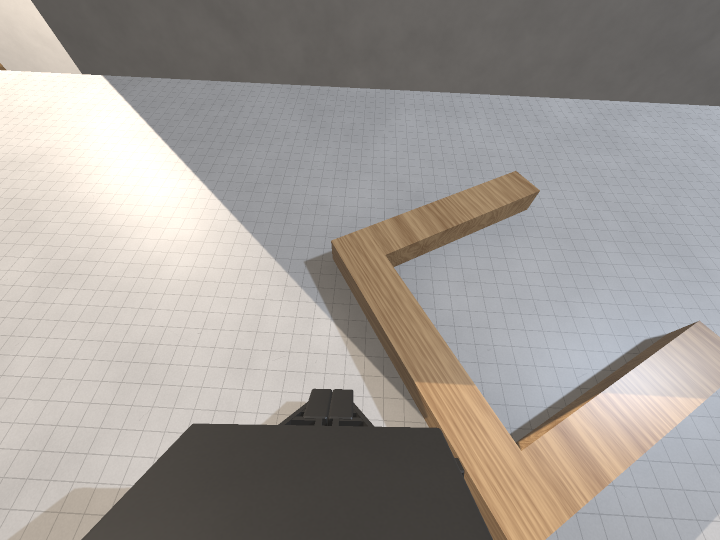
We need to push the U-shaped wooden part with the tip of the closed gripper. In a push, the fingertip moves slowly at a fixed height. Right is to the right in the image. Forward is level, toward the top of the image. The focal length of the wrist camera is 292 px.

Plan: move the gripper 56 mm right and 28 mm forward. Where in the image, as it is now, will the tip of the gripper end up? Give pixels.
(439, 340)

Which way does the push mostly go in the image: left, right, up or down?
right

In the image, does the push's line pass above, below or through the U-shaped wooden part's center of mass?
Through it

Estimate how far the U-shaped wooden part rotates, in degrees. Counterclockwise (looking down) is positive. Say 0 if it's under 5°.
0

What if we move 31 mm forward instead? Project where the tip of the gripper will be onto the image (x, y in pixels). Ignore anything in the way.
(335, 334)
